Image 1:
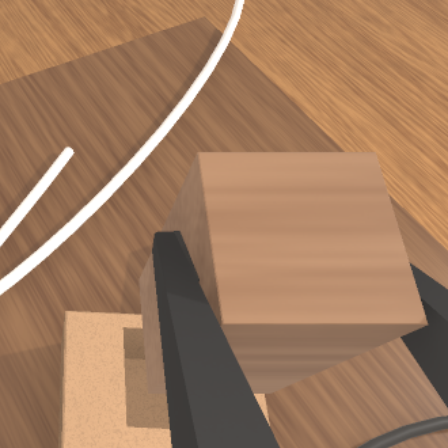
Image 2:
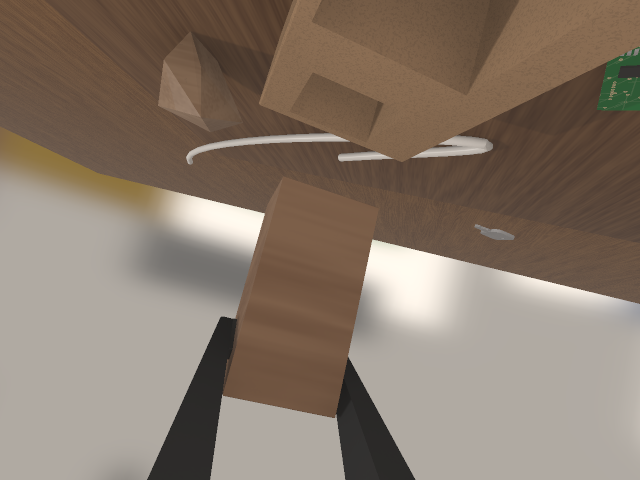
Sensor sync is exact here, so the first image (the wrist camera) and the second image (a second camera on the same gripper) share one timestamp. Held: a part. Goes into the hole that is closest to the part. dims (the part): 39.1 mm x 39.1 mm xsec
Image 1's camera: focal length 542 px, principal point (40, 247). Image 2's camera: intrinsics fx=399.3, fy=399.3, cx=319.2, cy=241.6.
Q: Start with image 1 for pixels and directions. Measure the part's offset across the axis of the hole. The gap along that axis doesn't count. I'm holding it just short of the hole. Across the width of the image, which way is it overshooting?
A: To the left.
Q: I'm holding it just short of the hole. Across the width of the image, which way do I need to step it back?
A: To the right.
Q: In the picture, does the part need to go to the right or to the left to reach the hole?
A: It needs to go to the right.
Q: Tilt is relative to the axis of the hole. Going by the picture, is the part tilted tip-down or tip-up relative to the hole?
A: tip-up
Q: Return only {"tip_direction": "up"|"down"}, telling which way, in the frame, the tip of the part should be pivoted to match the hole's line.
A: {"tip_direction": "down"}
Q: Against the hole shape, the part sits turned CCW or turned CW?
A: CCW
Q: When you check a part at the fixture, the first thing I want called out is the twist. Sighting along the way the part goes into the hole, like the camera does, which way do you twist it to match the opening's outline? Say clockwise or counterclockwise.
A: clockwise
